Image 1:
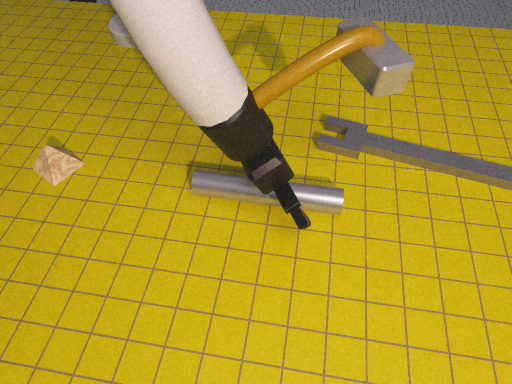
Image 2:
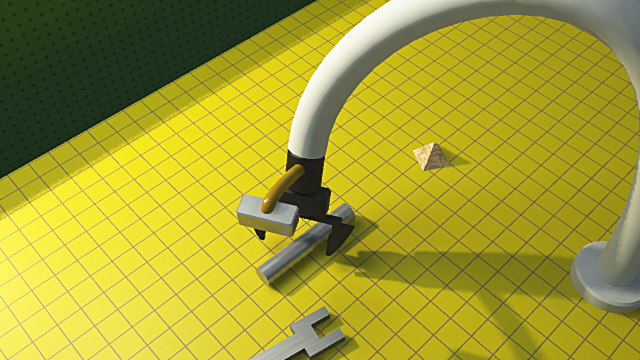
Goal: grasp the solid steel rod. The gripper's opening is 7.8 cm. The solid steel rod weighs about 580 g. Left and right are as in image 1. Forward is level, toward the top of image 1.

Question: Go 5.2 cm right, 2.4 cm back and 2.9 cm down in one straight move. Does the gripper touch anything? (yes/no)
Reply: yes
